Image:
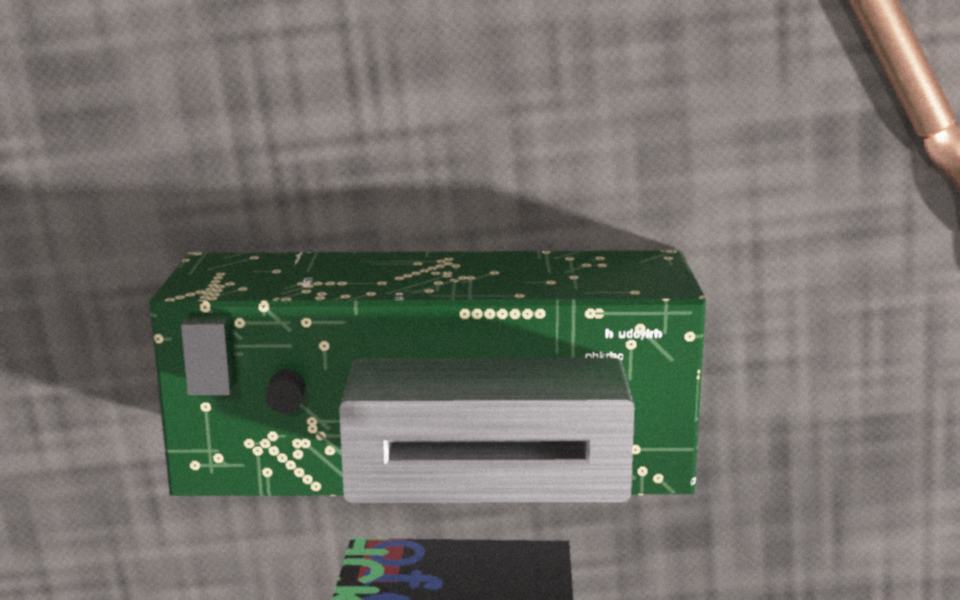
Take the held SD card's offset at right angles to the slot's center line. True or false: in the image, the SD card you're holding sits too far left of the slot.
True
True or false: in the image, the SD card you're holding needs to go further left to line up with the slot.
False
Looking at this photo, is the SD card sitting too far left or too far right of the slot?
It's sitting too far left.
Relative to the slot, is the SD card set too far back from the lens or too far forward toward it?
Too far back from the lens, 3 mm.
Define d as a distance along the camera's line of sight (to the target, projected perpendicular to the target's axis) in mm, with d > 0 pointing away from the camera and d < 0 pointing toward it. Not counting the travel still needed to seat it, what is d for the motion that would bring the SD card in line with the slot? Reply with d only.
-3
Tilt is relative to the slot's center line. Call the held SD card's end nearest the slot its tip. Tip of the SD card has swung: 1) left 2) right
2
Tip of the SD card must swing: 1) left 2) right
1
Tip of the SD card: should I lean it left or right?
Left.
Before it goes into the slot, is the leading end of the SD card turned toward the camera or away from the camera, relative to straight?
away
